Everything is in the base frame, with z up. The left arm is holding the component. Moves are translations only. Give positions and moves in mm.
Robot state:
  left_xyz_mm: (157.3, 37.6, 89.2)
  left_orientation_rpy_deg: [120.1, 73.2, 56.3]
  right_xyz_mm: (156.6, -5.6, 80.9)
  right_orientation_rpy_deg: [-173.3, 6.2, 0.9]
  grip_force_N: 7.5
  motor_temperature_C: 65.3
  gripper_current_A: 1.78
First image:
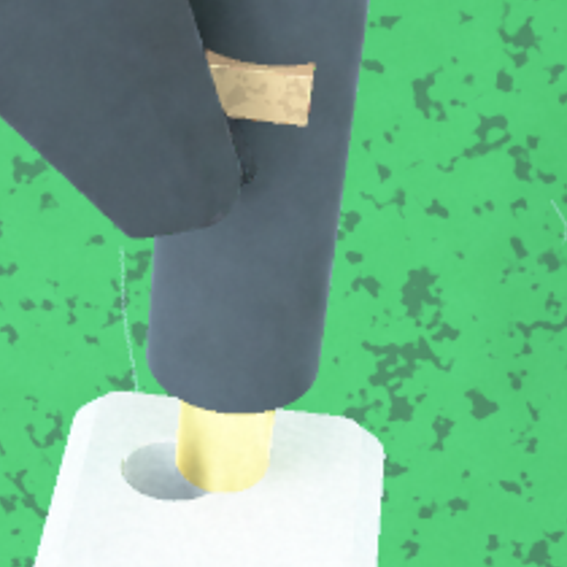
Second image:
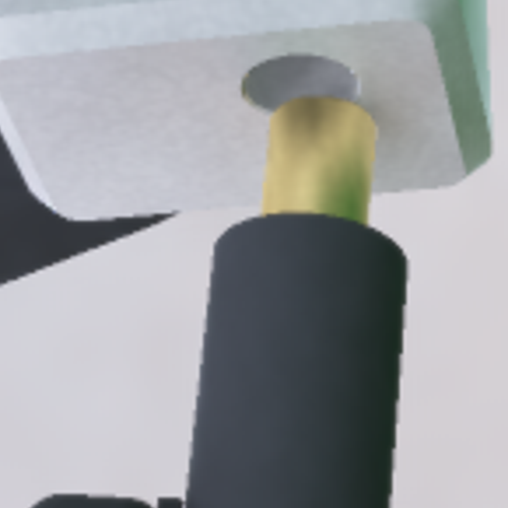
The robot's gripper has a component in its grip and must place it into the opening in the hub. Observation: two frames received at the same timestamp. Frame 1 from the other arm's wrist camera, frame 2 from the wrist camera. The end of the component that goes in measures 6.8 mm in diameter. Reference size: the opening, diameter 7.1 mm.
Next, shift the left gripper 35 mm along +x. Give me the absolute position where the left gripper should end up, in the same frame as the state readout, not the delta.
(192.3, 37.6, 89.2)
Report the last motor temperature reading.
65.3 C
